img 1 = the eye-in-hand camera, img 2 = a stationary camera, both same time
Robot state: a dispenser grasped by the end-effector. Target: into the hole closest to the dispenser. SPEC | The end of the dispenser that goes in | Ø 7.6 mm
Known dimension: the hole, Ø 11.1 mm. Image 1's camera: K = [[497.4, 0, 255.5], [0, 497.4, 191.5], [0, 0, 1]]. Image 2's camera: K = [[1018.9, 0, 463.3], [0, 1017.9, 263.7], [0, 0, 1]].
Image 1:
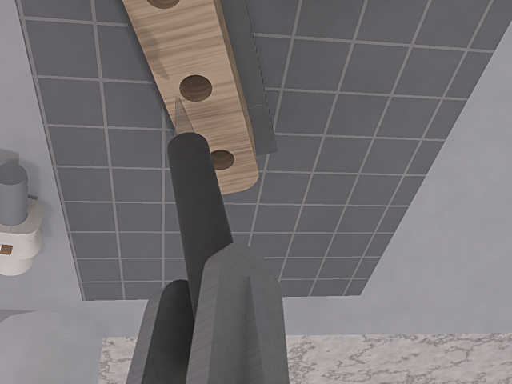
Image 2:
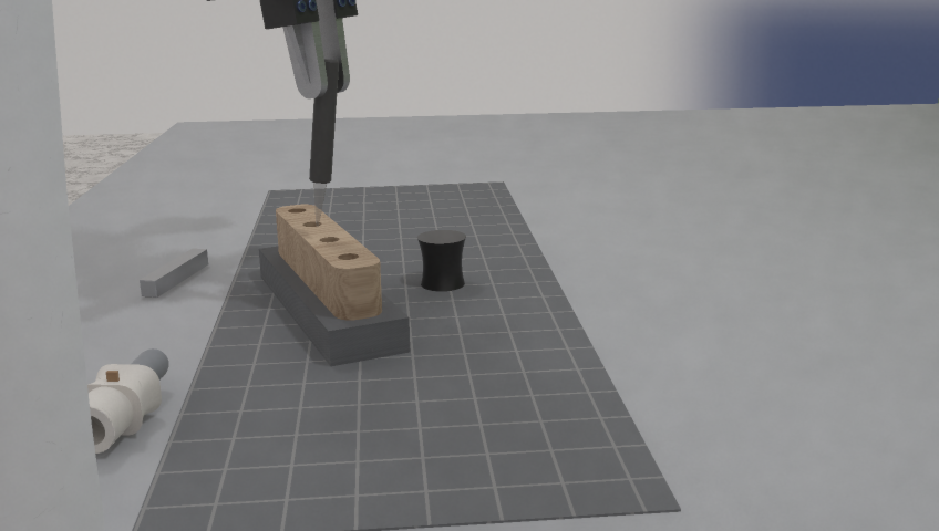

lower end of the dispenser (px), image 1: (177, 99)
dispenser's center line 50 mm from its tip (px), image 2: (323, 135)

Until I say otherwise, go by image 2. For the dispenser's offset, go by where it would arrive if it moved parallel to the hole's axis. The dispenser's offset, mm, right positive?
-6.0 mm

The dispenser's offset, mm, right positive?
-6.0 mm
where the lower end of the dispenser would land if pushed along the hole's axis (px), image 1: (177, 84)

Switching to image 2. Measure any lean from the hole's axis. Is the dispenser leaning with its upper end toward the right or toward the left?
Its upper end is leaning toward the right.

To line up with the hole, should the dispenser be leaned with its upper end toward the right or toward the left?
Its upper end should be leaned toward the left.
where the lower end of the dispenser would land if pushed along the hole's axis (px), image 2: (318, 239)
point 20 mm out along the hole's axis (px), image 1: (197, 127)

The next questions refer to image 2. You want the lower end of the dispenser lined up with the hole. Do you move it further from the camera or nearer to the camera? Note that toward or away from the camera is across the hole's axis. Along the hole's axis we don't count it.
nearer

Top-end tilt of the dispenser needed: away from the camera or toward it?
The top end needs tilting 3° toward the camera.

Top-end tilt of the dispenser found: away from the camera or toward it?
The top end is tilted 3° away from the camera.
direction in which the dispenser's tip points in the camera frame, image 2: [-0.09, 0.97, 0.23]
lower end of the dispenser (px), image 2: (317, 226)
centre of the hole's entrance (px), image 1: (195, 88)
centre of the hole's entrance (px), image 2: (329, 239)

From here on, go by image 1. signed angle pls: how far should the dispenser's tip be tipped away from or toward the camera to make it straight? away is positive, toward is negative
-3°

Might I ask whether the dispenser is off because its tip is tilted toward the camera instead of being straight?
No
